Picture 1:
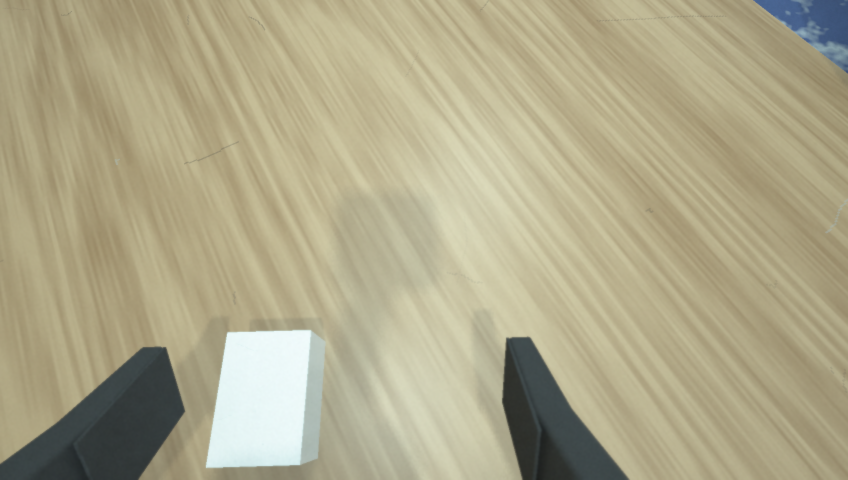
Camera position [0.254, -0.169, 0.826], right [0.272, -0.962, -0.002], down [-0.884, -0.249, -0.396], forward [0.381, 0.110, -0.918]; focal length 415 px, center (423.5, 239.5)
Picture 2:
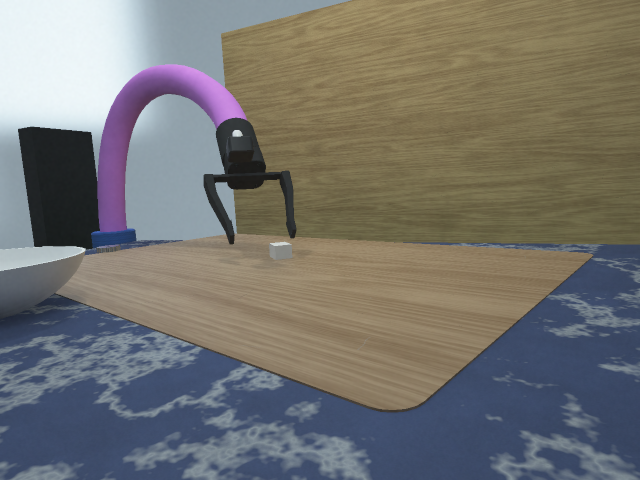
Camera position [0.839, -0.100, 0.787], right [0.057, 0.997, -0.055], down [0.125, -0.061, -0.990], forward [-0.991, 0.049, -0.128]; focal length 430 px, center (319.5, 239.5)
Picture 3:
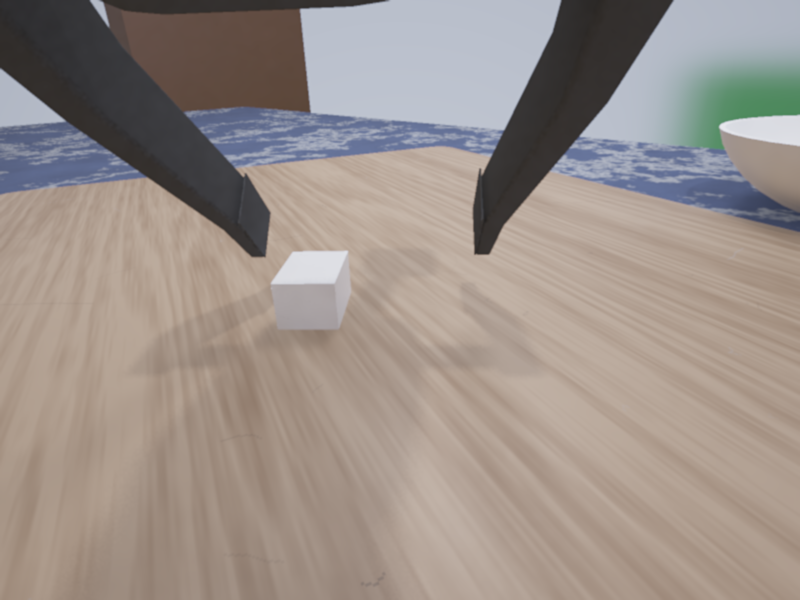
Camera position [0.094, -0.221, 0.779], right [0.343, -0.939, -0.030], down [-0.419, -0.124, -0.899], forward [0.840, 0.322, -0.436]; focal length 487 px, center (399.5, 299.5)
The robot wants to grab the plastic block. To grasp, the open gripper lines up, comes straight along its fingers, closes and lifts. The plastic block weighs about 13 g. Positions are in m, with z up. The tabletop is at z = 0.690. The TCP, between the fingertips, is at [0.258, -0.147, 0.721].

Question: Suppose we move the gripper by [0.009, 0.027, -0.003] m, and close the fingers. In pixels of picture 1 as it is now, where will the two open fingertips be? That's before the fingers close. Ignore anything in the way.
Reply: [109, 316] and [408, 308]

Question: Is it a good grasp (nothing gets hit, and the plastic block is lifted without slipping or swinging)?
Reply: No

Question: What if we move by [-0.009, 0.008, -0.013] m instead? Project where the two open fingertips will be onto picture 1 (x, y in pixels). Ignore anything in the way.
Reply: [158, 410] and [457, 401]

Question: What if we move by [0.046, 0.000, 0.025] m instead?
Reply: [218, 165] and [562, 157]
